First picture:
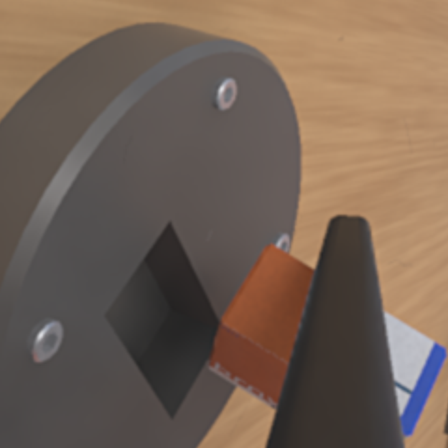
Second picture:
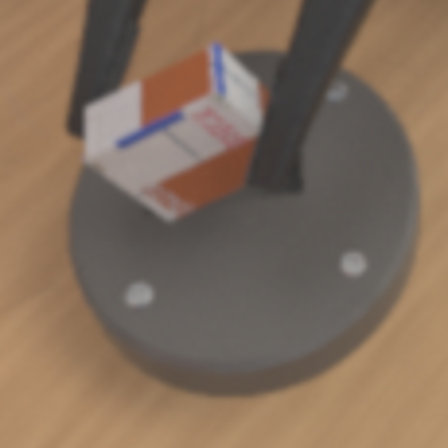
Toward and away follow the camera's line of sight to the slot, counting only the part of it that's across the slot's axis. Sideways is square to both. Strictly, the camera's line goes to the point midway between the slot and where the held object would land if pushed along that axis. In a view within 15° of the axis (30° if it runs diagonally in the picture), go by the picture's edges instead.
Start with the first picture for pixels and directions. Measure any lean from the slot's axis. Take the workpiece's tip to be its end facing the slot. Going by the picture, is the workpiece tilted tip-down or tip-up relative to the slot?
tip-up
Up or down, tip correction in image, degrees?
Down 9°
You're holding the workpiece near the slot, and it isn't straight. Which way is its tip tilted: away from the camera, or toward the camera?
toward
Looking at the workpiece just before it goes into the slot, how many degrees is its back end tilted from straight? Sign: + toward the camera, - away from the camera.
-22°
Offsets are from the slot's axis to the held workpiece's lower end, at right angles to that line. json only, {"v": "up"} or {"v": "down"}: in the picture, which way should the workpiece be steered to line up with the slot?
{"v": "down"}
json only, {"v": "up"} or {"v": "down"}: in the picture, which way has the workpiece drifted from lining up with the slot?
{"v": "up"}
